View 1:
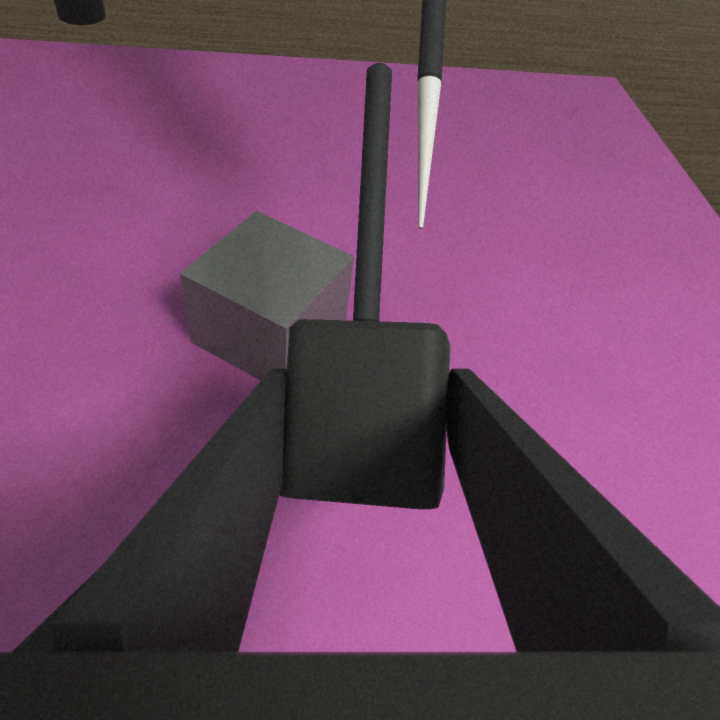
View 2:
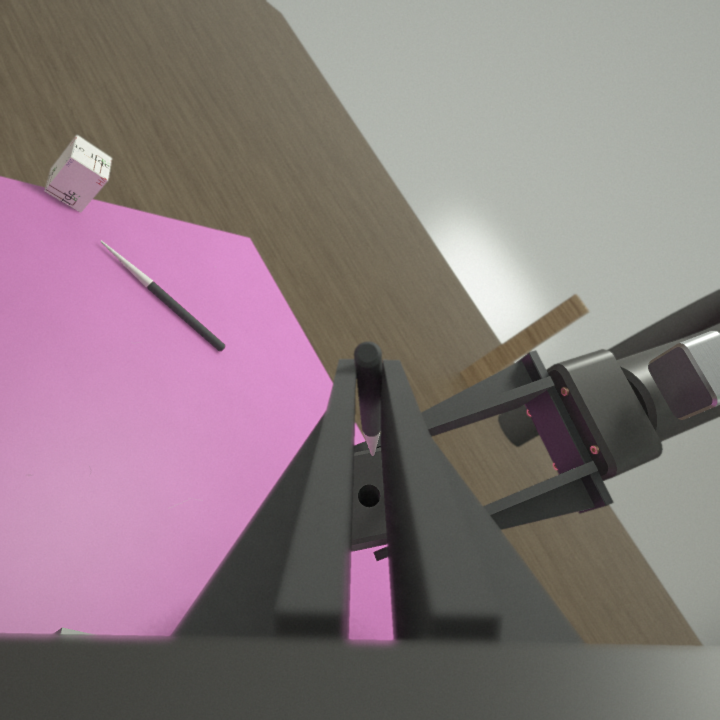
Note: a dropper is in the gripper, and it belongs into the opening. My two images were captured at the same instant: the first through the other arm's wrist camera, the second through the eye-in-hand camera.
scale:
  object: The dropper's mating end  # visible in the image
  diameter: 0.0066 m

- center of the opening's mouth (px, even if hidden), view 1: (373, 330)
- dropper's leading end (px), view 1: (420, 227)
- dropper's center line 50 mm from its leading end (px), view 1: (431, 55)
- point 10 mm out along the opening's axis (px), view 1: (375, 295)
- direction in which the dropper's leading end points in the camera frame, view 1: [-0.07, 0.99, -0.10]
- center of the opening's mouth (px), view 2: (369, 495)
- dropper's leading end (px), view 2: (372, 454)
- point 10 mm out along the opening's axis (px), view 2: (369, 492)
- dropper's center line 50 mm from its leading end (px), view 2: (371, 421)
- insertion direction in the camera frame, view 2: [-0.01, 0.36, 0.93]
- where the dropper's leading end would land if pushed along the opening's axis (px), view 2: (371, 467)
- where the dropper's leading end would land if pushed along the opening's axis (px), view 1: (415, 330)
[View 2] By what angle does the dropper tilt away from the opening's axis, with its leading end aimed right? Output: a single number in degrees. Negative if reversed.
2
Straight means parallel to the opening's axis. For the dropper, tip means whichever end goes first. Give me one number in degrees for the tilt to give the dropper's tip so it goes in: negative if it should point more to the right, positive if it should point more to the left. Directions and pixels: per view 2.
+2°
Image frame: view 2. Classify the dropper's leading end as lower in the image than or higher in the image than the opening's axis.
higher
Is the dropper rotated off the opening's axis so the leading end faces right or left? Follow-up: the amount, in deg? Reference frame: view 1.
left, 1°
